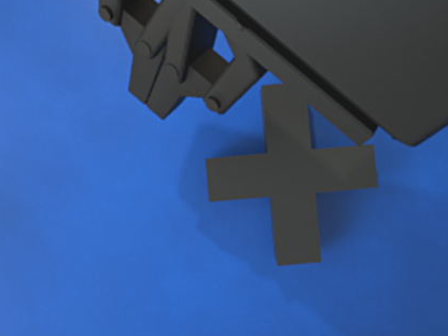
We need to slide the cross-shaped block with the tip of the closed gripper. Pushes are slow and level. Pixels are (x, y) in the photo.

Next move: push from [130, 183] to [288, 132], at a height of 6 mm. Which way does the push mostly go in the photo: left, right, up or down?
right

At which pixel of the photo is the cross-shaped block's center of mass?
[289, 172]

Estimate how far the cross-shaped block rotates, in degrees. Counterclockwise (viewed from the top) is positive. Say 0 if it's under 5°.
-52
